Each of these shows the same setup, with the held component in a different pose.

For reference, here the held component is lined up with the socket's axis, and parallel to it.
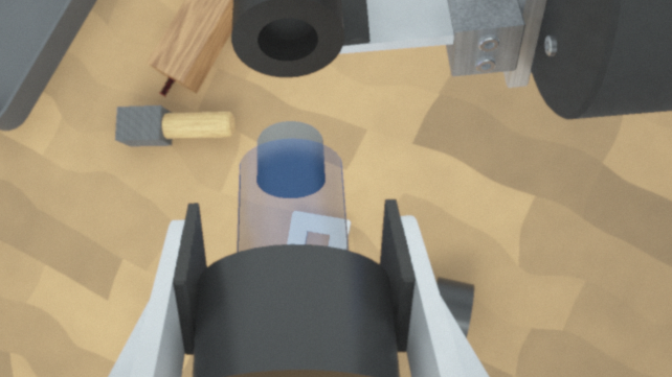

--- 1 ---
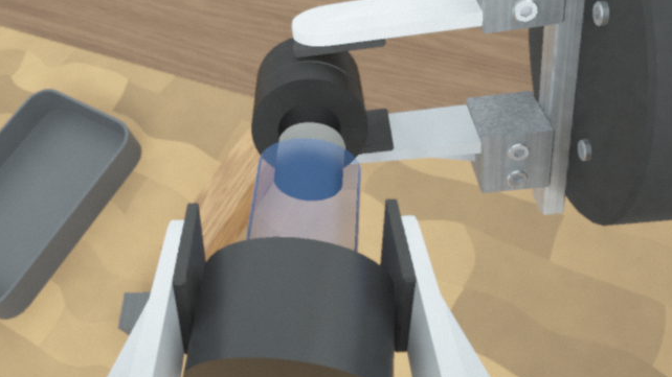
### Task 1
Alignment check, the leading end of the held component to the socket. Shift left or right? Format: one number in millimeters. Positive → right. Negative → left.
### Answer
-0.5
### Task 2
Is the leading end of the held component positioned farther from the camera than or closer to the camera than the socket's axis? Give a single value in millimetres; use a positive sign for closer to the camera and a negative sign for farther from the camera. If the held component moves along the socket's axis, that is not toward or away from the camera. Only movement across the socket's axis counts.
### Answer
3.7

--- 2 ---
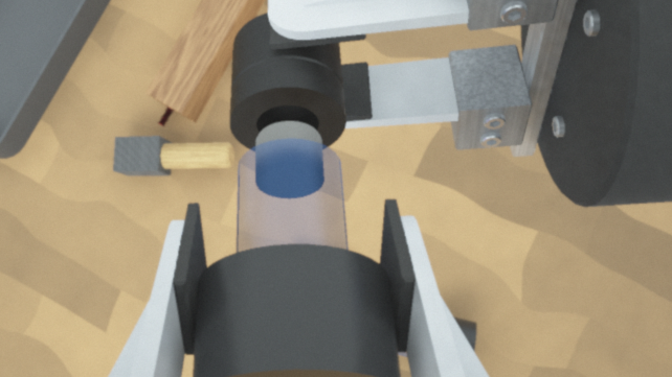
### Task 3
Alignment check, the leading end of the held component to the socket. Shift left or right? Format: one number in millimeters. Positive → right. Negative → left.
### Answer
-0.1
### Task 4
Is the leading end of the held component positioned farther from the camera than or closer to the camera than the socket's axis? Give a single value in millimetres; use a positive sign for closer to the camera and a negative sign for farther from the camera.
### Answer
7.5

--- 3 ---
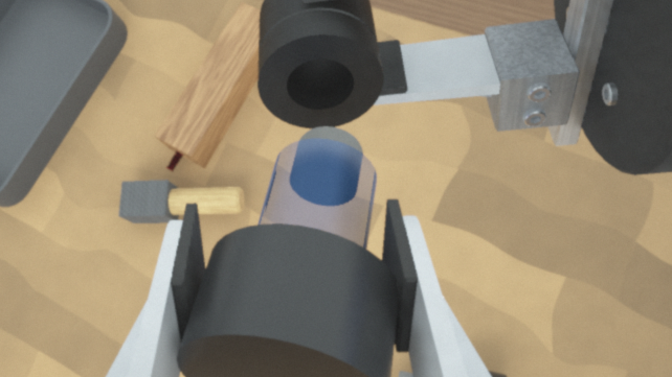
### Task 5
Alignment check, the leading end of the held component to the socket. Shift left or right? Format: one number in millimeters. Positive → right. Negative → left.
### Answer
-1.2
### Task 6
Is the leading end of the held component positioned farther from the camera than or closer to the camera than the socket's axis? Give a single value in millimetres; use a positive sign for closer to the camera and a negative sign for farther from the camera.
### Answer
-9.3

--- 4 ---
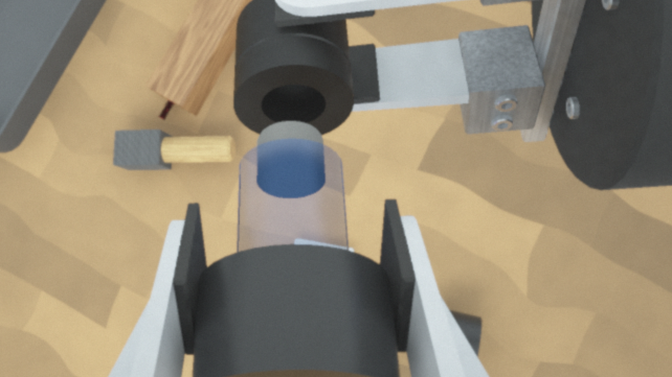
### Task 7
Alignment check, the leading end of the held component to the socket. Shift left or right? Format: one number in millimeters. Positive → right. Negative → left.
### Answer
0.9
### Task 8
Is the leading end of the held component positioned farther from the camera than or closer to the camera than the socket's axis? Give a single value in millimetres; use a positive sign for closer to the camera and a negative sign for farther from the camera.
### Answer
1.4

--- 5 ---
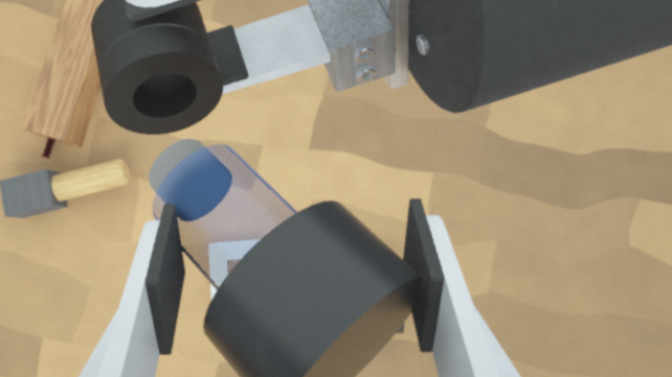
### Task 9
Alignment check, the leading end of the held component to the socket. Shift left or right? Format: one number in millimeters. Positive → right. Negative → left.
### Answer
1.3
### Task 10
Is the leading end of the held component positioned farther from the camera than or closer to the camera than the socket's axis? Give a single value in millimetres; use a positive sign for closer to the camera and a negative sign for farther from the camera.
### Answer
-0.9

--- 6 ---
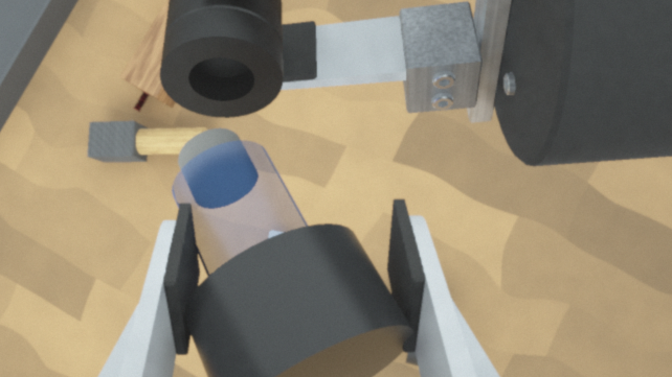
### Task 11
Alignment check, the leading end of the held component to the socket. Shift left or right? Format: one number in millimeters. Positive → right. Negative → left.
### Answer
1.9
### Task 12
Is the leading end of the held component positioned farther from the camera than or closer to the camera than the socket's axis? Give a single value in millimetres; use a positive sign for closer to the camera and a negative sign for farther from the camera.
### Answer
-5.1
